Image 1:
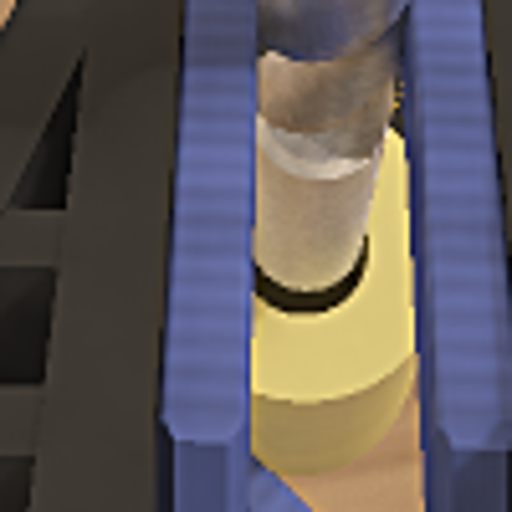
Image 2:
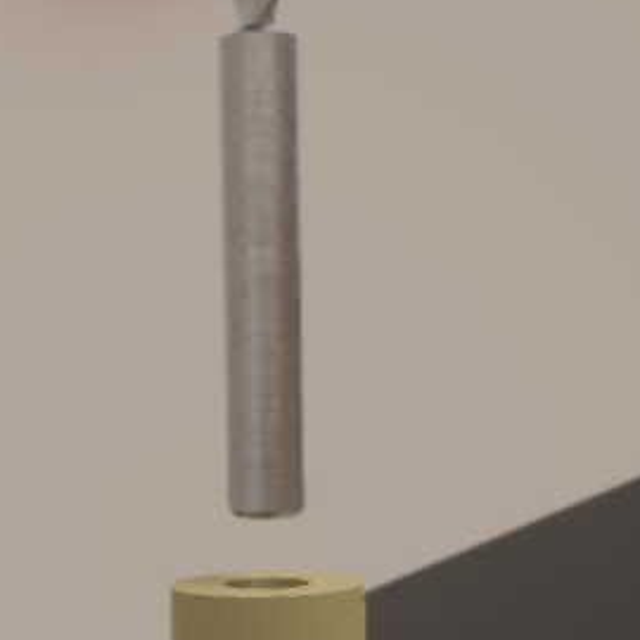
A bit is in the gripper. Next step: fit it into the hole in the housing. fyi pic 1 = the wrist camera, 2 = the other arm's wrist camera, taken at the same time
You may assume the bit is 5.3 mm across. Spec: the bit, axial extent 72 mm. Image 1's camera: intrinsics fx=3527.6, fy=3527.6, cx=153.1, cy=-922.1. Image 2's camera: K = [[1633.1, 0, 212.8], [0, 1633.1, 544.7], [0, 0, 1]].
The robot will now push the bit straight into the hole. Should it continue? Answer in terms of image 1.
Yes. It's lined up and straight, so guide it straight in.
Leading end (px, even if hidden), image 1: [305, 231]
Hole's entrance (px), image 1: [303, 246]
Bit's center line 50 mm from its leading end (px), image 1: [331, 9]
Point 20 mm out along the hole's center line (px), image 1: [308, 177]
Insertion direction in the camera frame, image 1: [0.03, 0.44, 0.90]
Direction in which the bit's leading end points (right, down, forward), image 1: [0.02, 0.44, 0.90]
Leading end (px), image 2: [266, 515]
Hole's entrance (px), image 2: [266, 583]
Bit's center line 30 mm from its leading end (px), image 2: [258, 71]
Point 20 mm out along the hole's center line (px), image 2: [261, 292]
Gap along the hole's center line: 4.7 mm
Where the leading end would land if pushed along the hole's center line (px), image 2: [267, 583]
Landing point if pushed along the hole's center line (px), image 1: [304, 245]
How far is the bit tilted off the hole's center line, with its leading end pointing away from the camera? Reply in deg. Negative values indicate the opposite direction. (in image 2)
+0.3
